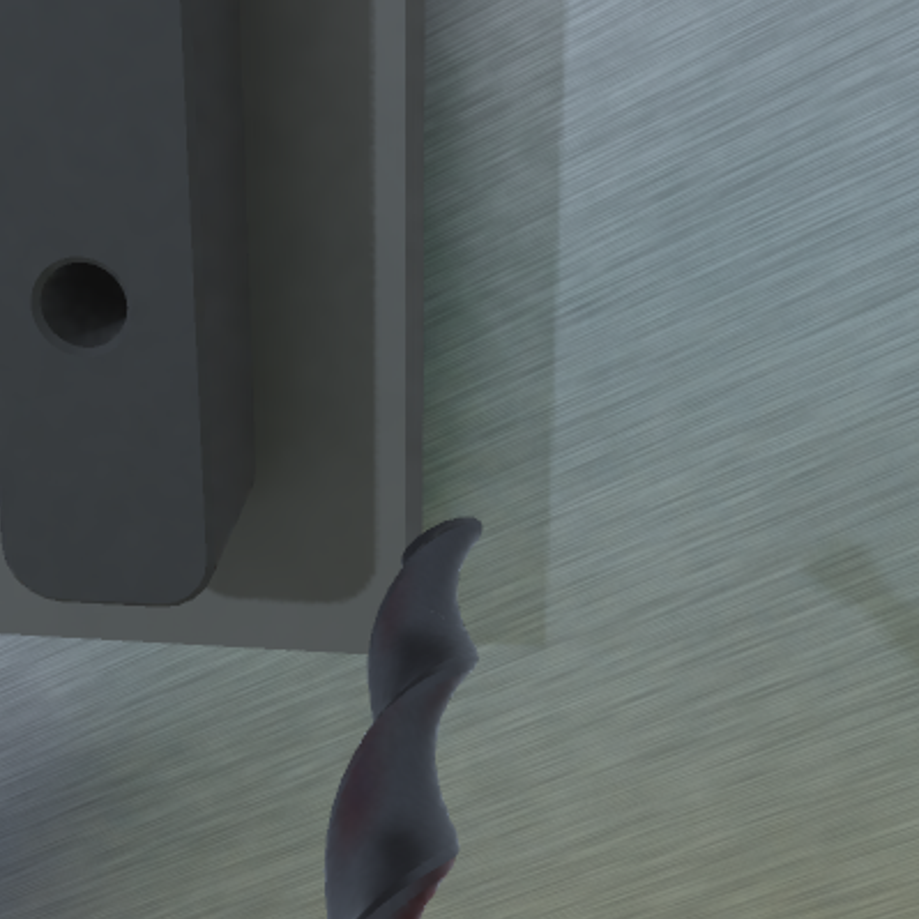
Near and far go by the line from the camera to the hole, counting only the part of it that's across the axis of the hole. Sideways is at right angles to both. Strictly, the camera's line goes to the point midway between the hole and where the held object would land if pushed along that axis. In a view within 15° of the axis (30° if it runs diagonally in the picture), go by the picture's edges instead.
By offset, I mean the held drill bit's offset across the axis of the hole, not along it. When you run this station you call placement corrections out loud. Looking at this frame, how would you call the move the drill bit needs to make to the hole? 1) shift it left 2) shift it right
1
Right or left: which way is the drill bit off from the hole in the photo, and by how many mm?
Right, 37.5 mm
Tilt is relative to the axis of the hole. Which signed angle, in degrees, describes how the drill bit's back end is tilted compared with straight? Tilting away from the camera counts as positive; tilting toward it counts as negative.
+3.1°
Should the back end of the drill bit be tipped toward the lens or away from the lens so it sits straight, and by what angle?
Toward the lens, 3.1°
